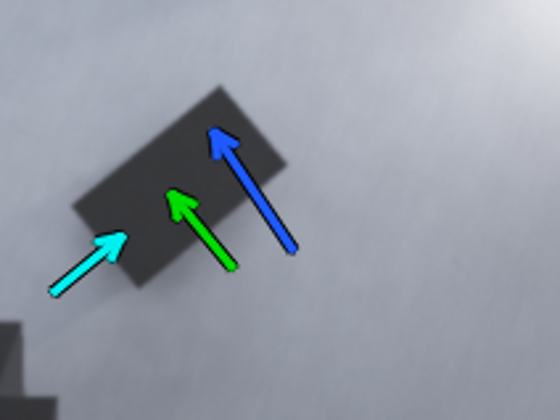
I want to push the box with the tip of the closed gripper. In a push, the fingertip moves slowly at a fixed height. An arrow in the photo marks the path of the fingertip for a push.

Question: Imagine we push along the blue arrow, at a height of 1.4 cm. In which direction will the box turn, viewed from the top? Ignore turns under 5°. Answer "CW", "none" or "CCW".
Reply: CCW
